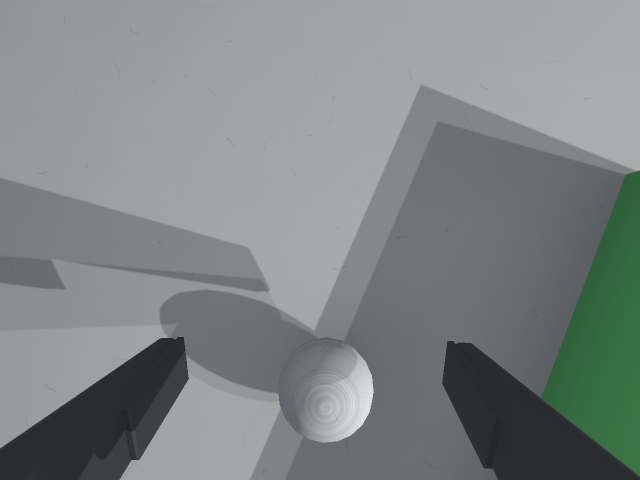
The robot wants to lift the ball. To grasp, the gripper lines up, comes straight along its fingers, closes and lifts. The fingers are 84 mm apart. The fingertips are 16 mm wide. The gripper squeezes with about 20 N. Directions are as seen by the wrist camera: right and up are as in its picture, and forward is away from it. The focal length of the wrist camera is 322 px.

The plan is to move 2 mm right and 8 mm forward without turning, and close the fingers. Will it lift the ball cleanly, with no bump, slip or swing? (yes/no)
no

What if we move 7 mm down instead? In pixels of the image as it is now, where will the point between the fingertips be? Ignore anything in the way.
(314, 380)

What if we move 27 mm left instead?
(232, 359)

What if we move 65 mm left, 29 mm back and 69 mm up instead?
(35, 115)

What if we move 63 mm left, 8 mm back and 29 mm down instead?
(106, 465)

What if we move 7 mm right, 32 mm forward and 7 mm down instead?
(333, 349)
